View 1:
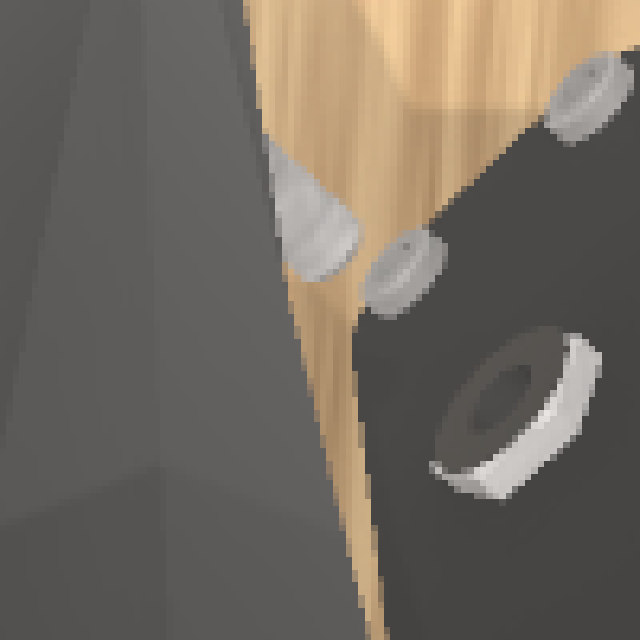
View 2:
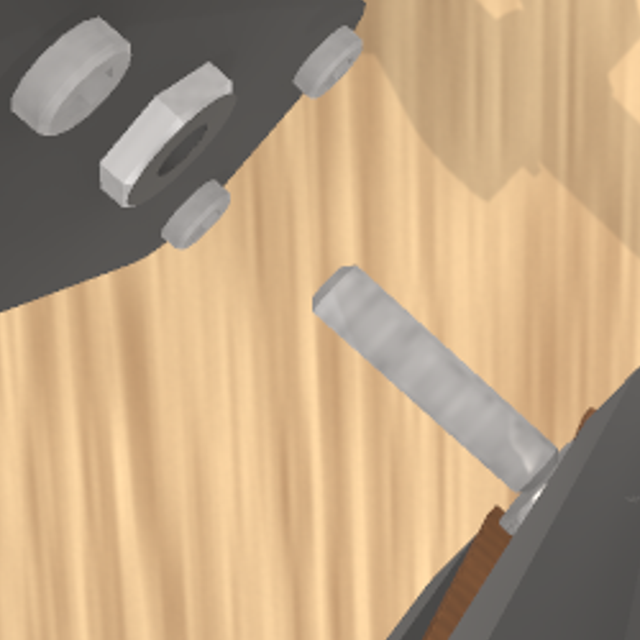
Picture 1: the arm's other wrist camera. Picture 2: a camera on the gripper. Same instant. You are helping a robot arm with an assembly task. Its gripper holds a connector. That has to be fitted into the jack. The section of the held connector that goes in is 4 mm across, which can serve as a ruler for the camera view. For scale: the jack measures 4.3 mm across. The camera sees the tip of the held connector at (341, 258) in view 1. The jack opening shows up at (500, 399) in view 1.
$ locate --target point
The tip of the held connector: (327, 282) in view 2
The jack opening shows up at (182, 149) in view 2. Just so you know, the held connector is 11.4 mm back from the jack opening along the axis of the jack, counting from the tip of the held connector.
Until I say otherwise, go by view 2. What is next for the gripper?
It's lined up and straight, so guide it straight in.
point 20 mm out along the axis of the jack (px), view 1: (211, 147)
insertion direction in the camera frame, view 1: [0.72, 0.66, 0.22]
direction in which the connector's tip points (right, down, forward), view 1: [0.71, 0.67, 0.22]
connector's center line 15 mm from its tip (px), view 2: (508, 445)
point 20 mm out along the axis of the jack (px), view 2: (434, 374)
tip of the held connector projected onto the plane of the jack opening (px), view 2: (180, 151)
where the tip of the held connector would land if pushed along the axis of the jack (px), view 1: (502, 398)
